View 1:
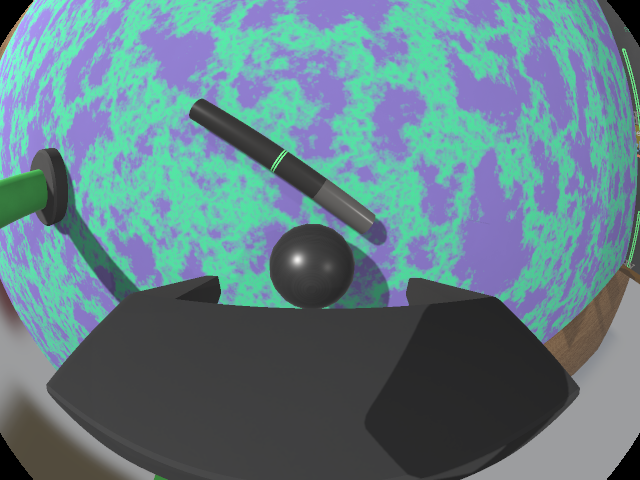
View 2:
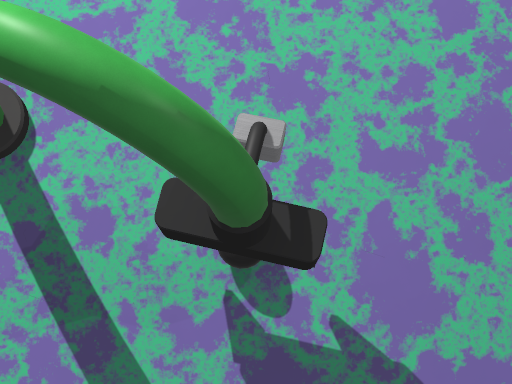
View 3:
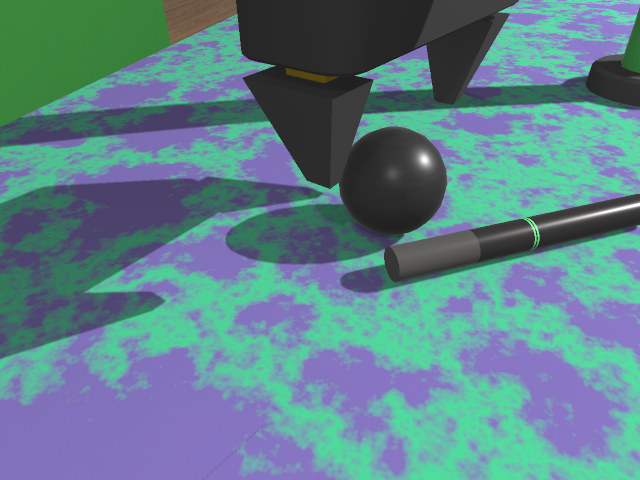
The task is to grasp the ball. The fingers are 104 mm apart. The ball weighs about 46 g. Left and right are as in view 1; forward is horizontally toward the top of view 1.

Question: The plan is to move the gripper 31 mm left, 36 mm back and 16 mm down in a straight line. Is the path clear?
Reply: Yes
